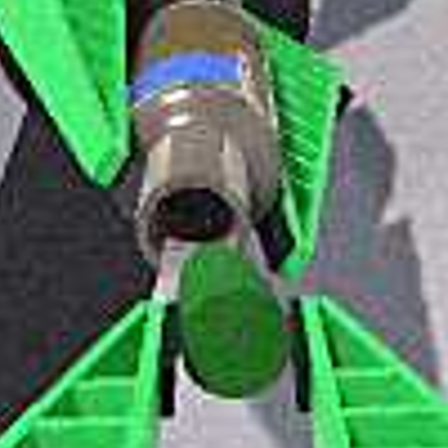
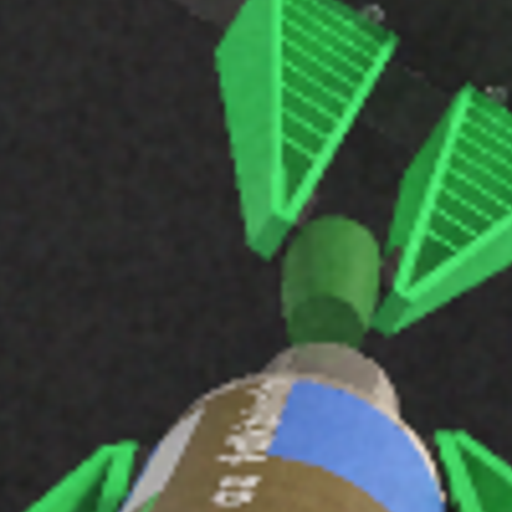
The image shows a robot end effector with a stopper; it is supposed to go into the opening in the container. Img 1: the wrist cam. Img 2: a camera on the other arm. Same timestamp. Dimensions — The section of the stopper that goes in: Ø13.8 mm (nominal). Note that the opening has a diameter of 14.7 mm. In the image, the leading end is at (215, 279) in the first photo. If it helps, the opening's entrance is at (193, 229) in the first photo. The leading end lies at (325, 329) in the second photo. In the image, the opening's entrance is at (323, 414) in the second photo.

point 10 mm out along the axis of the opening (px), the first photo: (192, 252)
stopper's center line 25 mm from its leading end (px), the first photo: (236, 341)
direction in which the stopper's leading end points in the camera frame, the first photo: [-0.17, -0.16, 0.97]
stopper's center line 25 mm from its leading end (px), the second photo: (332, 264)
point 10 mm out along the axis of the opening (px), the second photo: (331, 388)
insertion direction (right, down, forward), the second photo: [-0.08, 0.18, -0.98]
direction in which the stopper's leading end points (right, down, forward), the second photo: [-0.02, 0.30, -0.95]
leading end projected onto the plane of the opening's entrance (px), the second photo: (305, 387)
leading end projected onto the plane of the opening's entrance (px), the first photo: (215, 218)
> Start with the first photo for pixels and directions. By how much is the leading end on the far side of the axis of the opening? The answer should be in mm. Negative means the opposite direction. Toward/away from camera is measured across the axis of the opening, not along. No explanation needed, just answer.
-2
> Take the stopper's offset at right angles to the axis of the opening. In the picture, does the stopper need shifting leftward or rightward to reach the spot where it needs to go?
It needs shifting leftward.
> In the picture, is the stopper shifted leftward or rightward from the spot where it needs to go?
It's shifted rightward.
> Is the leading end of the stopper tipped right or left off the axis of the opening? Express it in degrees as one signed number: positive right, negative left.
-6
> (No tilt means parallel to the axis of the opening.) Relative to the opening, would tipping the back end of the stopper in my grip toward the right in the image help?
No
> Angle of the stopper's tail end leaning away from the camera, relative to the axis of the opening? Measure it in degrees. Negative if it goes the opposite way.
-4
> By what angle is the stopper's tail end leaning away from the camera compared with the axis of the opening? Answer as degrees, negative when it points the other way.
-4
